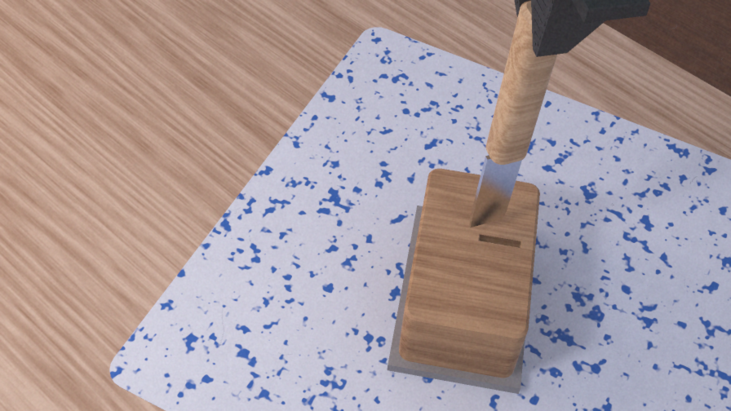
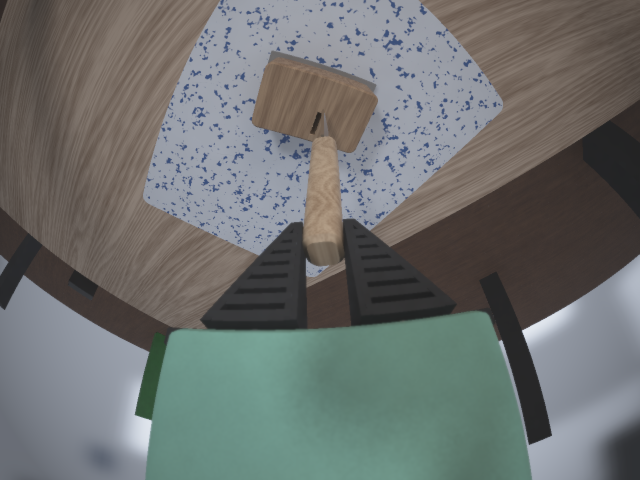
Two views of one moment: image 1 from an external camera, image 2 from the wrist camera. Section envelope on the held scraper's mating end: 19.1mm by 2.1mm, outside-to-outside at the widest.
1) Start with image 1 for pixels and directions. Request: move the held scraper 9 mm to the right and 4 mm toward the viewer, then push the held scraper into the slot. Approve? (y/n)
No. Roll the held scraper 30° clockwise, as seen from its back end. Then make that move, and push it straight in.
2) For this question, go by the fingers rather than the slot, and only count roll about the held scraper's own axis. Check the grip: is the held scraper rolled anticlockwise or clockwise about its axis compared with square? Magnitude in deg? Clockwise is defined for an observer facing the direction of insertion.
8° anticlockwise
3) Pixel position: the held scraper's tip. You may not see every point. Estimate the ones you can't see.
[486, 222]
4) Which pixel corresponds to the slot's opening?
[500, 240]
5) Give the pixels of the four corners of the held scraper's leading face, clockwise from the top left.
[469, 226], [501, 217], [502, 218], [470, 227]
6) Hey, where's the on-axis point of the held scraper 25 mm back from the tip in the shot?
[494, 193]
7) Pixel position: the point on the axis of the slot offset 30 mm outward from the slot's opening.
[509, 204]
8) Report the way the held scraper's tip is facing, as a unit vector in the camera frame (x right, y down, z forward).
[-0.05, 0.58, 0.82]
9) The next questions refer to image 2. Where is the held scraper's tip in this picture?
[325, 119]
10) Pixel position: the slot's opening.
[316, 123]
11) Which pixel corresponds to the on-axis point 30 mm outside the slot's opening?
[316, 137]
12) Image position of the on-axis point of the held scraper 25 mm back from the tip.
[325, 129]
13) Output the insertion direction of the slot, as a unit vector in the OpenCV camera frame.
[-0.01, -0.71, 0.70]
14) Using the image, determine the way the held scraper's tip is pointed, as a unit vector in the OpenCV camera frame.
[0.02, -0.72, 0.69]
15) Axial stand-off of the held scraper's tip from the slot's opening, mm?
6 mm
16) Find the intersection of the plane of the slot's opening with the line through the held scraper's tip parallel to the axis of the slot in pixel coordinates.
[324, 116]
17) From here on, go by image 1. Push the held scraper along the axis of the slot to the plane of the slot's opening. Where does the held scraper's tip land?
[484, 229]
